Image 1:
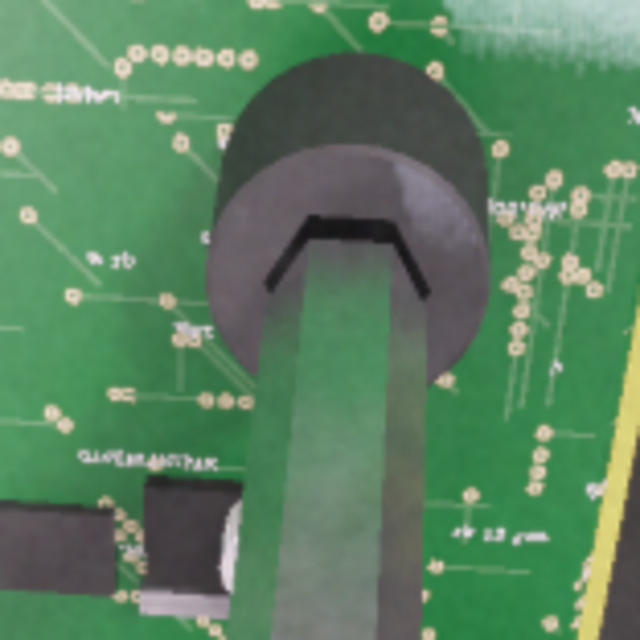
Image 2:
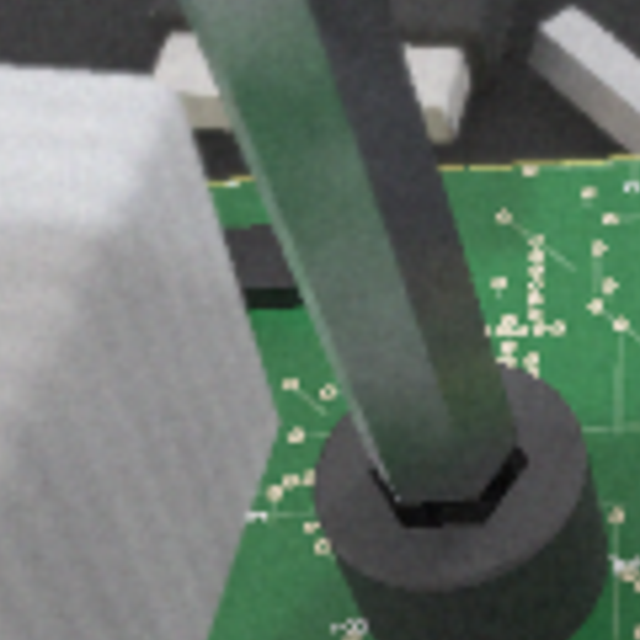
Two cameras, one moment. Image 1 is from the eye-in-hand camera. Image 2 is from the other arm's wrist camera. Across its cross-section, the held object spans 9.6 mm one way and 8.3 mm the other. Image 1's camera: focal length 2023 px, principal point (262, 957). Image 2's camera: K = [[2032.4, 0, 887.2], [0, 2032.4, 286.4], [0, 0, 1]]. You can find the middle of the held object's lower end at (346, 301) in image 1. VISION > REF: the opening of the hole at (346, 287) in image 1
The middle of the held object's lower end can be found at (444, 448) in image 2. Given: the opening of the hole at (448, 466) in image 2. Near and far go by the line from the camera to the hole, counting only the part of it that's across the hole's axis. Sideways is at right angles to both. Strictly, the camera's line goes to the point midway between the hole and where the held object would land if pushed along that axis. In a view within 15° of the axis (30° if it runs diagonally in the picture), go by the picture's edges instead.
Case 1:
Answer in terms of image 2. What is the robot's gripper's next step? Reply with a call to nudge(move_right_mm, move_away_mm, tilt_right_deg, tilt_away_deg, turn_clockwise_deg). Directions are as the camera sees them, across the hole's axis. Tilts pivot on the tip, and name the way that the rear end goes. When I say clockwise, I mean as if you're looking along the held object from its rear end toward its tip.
nudge(-0.1, -0.1, 0, 1, 0)
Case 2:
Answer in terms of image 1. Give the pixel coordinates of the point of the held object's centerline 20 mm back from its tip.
(333, 500)
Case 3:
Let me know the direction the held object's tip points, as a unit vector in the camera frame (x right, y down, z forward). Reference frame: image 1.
[0.06, -0.74, 0.67]
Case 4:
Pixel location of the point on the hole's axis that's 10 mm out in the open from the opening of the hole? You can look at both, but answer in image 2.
(418, 376)
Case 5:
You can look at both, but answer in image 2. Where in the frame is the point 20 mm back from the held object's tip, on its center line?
(375, 254)
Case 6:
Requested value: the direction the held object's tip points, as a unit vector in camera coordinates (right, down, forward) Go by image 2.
[0.01, 0.60, 0.80]
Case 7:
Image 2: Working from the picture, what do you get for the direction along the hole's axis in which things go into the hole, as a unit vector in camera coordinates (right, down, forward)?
[0.01, 0.60, 0.80]
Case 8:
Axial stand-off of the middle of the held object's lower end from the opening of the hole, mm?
1.9 mm
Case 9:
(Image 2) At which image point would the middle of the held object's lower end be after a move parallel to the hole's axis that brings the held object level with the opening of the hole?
(449, 464)
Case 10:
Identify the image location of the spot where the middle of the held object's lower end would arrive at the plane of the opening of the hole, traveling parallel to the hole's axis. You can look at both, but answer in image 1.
(347, 285)
